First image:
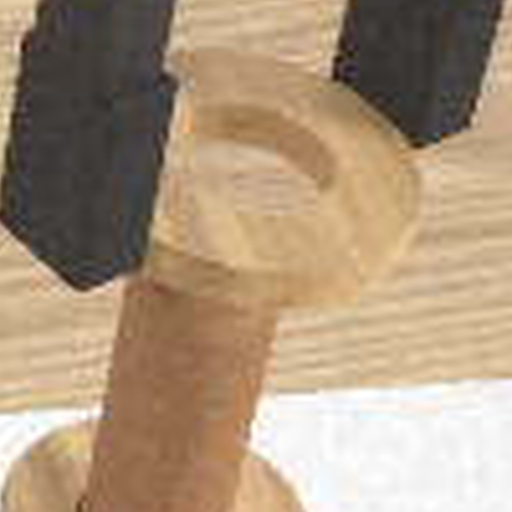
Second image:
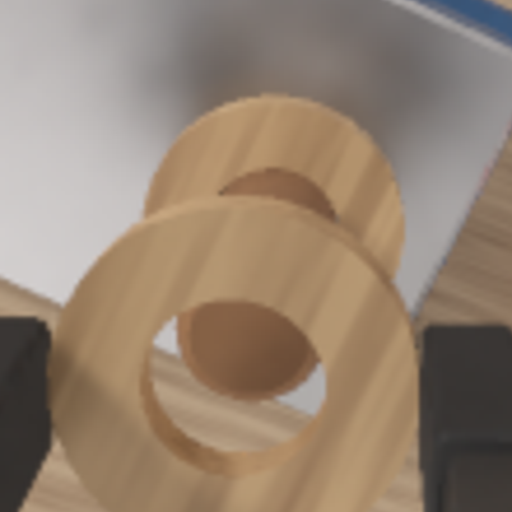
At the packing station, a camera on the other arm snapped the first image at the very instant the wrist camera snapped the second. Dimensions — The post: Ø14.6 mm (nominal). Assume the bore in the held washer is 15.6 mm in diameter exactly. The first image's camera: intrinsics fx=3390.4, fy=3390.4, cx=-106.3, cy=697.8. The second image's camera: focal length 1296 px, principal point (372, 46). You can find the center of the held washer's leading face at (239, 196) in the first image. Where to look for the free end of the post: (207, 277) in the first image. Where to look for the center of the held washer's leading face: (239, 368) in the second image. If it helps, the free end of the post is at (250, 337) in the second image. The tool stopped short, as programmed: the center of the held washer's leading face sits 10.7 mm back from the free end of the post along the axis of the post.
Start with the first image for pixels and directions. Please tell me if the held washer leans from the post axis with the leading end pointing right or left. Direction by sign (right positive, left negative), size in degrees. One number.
-3
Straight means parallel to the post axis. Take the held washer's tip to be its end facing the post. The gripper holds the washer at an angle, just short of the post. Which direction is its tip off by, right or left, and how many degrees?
Left, 3 degrees
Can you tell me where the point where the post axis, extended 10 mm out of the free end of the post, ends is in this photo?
(225, 191)
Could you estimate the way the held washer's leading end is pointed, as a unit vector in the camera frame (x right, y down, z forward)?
[-0.14, 0.67, 0.72]
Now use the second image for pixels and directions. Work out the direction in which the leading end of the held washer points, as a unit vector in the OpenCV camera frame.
[0.03, -0.15, 0.99]
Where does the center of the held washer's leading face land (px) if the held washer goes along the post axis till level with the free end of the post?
(250, 319)
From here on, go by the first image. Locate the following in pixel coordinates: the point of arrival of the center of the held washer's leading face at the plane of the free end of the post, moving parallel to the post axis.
(219, 288)
